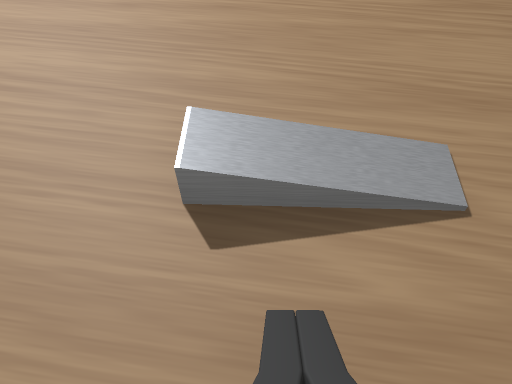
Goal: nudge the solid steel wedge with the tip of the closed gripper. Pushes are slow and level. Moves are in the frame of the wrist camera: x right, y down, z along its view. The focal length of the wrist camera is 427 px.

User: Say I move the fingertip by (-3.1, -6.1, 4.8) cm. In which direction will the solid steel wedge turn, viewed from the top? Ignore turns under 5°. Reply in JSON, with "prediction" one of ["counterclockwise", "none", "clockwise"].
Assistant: {"prediction": "clockwise"}

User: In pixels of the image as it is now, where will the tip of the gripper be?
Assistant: (210, 146)

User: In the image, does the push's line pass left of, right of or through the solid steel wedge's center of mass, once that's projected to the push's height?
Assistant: Left of it

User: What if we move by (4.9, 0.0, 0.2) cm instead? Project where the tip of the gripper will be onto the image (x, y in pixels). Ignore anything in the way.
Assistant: (452, 326)

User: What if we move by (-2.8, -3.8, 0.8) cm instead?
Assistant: (206, 203)
